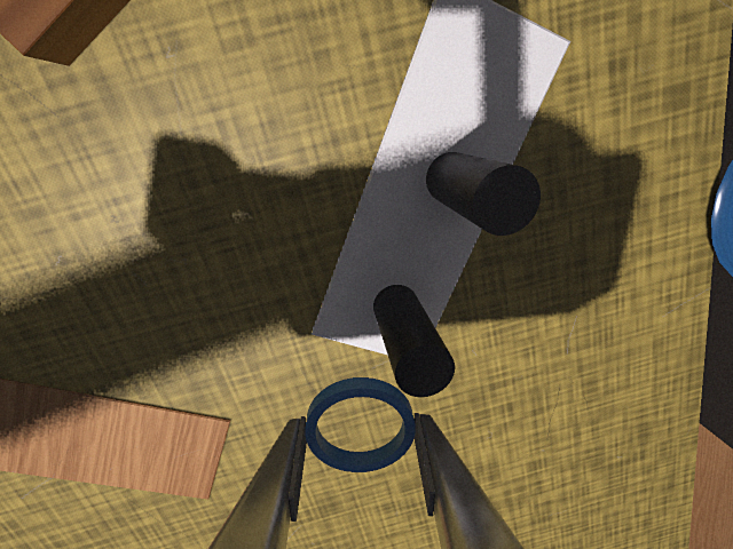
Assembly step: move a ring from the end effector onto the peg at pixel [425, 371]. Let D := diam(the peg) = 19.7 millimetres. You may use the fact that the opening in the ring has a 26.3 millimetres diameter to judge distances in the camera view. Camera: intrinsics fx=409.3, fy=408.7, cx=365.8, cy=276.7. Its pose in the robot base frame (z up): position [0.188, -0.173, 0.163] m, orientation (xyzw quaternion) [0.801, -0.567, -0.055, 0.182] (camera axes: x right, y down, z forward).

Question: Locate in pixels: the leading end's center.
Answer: [360, 419]
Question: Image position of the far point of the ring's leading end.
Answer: [373, 457]
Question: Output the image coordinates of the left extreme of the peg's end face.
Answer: [395, 380]
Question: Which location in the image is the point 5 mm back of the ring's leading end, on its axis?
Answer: [360, 432]
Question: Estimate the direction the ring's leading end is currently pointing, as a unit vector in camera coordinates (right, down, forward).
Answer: [-0.04, -0.40, 0.91]
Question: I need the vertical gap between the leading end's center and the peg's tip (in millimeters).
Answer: 7.8 mm
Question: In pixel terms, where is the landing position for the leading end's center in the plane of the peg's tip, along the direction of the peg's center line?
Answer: [357, 403]
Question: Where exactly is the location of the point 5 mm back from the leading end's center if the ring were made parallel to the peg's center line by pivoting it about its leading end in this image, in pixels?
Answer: [361, 431]
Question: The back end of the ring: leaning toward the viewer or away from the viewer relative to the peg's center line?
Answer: away
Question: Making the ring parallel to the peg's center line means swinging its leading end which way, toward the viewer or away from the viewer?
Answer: away
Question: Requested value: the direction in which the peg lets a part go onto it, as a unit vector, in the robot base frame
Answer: [0.00, 0.00, -1.00]
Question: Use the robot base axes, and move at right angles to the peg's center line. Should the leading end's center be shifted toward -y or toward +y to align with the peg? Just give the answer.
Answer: -y
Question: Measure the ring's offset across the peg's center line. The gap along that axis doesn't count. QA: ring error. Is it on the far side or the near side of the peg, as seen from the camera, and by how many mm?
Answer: Far side, 4.4 mm
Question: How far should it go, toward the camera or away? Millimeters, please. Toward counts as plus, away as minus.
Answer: +4.4 mm
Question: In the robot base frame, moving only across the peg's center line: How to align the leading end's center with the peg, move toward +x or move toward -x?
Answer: +x
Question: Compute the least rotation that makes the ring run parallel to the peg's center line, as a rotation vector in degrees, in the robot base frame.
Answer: [3, 4, 0]
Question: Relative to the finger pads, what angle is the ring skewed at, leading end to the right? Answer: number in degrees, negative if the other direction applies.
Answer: 0
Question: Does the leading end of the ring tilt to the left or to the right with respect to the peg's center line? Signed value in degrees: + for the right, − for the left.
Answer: 5
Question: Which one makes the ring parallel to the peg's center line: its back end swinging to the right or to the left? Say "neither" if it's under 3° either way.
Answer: right
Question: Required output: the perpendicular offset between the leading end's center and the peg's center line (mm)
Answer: 24.1 mm
